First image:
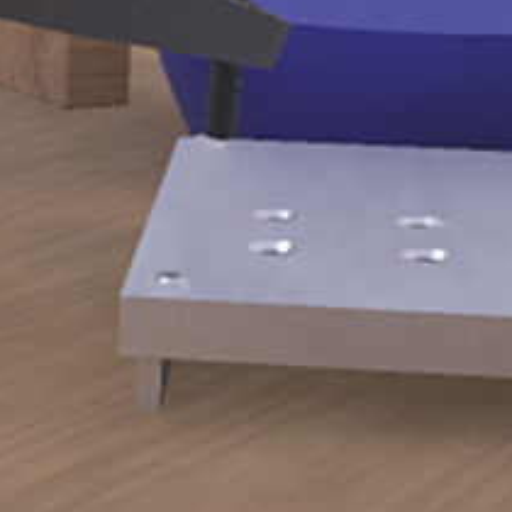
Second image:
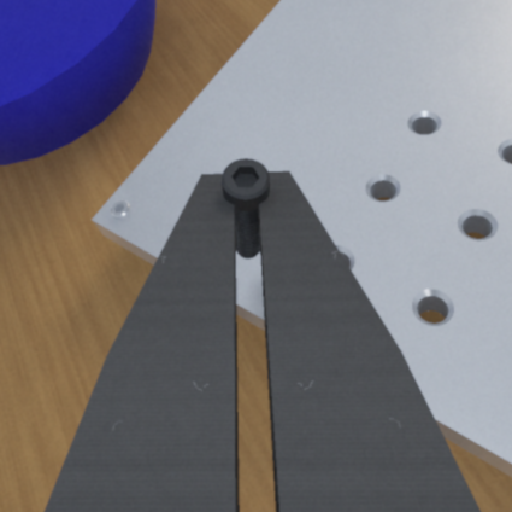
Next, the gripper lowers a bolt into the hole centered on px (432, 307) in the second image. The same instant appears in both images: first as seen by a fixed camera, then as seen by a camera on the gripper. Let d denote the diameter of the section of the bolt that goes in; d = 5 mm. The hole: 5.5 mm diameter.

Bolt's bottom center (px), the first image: (219, 134)
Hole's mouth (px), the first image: (275, 248)
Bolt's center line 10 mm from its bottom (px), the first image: (224, 70)
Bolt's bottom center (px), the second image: (248, 248)
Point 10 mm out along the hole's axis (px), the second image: (433, 282)
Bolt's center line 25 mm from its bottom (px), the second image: (245, 181)
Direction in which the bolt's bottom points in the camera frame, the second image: [0.07, 0.54, 0.84]
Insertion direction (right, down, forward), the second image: [0.26, 0.60, 0.75]
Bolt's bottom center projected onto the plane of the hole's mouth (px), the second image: (256, 268)
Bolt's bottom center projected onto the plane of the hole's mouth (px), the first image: (217, 192)
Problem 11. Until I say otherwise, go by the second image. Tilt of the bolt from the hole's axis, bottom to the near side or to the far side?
Far side
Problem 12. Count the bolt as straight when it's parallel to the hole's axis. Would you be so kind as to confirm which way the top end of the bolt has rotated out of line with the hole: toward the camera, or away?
Toward
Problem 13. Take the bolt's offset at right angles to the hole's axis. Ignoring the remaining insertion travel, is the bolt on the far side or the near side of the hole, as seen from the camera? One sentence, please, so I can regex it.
It is on the far side.
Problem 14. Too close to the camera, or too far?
Too far.
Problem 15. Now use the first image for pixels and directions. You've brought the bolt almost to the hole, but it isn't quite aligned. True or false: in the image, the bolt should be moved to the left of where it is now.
False
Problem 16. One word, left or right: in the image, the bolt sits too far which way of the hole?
left
